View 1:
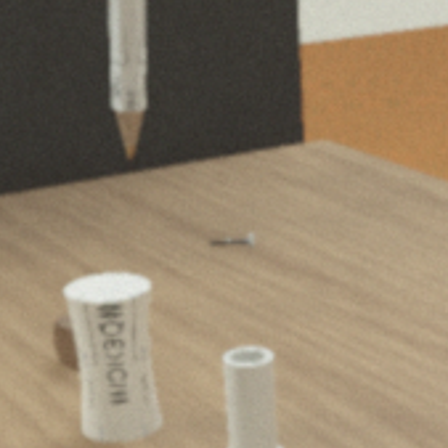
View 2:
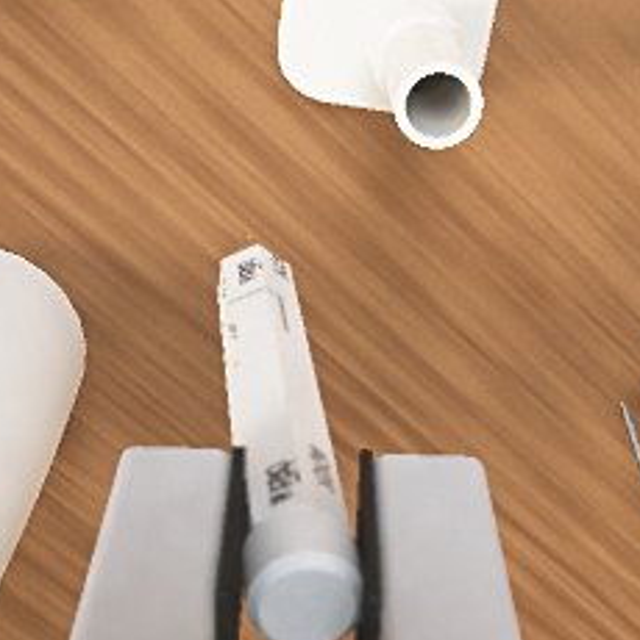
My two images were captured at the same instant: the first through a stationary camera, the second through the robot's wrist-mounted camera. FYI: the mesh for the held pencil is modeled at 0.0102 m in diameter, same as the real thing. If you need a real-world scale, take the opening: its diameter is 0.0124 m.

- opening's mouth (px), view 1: (248, 356)
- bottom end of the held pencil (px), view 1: (130, 157)
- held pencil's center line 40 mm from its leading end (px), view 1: (127, 26)
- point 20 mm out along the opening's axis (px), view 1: (244, 298)
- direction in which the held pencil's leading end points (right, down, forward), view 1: [-0.06, 0.89, 0.45]
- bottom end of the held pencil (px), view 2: (246, 237)
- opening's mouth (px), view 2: (438, 105)
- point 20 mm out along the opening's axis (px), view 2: (450, 135)
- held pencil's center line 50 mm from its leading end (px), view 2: (273, 403)
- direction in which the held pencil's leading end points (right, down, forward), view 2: [-0.10, -0.43, 0.90]
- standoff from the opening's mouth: 66 mm
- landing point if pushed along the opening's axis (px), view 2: (255, 116)
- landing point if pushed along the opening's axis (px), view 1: (149, 352)
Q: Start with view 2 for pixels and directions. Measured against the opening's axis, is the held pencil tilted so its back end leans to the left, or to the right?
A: right
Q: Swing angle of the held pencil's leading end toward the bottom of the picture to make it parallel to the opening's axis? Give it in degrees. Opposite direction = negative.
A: 1
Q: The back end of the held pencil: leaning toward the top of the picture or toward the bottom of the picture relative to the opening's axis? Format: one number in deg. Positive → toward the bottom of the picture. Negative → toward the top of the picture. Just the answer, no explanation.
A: 1
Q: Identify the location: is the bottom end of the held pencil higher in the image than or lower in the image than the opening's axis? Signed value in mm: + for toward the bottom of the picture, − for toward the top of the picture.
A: 2
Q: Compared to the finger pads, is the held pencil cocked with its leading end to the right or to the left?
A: left
